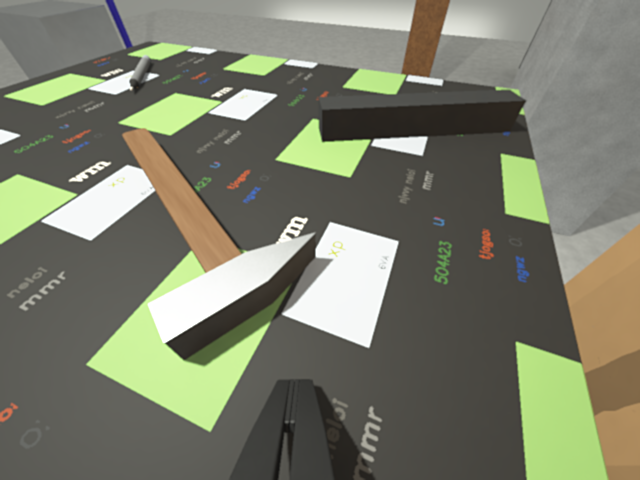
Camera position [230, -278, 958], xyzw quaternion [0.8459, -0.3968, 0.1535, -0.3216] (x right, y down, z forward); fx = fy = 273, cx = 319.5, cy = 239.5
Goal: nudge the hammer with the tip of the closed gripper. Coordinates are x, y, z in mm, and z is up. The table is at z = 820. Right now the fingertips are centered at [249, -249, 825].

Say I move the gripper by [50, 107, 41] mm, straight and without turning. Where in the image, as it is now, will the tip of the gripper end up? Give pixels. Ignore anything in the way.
[216, 166]

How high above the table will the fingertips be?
46 mm

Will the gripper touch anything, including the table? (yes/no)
yes
